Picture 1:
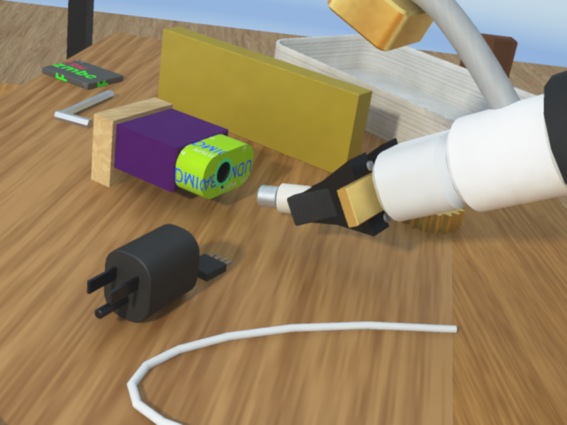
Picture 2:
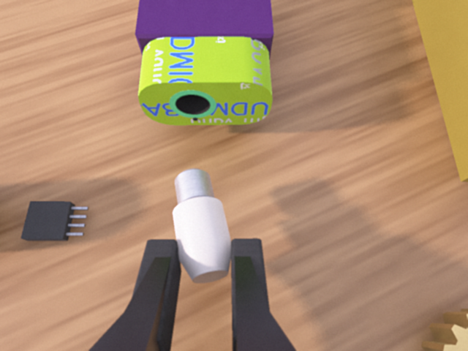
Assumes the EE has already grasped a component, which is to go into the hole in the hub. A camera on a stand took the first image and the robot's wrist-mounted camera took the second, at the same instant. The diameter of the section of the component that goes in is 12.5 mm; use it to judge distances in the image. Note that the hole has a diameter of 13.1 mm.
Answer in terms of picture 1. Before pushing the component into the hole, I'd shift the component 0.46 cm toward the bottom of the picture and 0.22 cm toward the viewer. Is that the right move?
Not yet. That move goes the wrong way. Tilt the component's rear end 15° toward the bottom of the picture and 5° toward the viewer, pivoting on its tip. Move the component 0.46 cm toward the top of the picture and 0.22 cm toward the viewer. Then guide it straight in.
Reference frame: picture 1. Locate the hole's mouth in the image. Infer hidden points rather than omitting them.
(223,172)
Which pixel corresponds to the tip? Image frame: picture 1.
(259,195)
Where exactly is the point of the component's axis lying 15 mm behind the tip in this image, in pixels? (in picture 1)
(283,198)
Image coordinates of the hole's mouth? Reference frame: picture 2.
(192,105)
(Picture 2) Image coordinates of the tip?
(191,175)
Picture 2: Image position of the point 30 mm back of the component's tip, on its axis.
(206,255)
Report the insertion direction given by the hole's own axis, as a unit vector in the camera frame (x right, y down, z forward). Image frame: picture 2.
[-0.02, -0.92, 0.38]
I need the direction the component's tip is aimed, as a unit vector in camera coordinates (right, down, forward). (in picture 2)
[-0.22, -0.81, 0.54]
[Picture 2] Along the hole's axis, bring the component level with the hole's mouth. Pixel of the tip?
(193,112)
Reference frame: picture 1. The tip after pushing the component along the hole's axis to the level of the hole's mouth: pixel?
(222,180)
